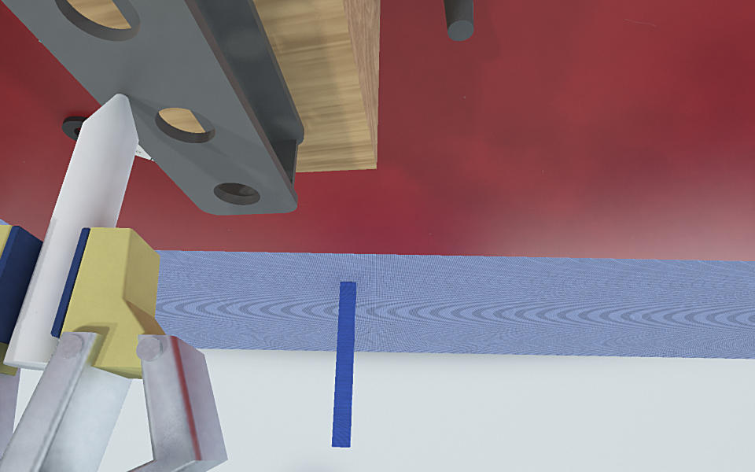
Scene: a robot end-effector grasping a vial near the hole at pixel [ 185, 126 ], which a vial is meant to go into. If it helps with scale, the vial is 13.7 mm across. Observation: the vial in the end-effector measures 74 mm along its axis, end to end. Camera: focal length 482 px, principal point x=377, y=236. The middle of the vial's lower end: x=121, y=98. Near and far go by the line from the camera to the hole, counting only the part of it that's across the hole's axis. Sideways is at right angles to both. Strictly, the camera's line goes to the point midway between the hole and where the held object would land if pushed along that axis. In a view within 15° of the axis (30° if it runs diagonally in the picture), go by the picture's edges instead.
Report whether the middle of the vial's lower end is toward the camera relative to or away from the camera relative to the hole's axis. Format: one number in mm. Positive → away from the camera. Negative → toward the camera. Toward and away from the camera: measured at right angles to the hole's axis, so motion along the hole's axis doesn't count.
-5.7
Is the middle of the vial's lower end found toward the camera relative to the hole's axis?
yes
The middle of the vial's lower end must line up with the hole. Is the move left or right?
right
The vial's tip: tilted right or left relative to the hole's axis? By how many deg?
0 deg
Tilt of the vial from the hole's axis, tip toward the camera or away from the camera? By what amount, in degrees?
0 deg
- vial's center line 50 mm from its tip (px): x=72, y=264
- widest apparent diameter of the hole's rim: 62 px
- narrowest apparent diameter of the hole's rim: 32 px
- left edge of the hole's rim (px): x=155, y=116
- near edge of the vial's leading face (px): x=122, y=94
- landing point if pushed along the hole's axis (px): x=122, y=94
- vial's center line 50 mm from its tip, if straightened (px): x=72, y=264
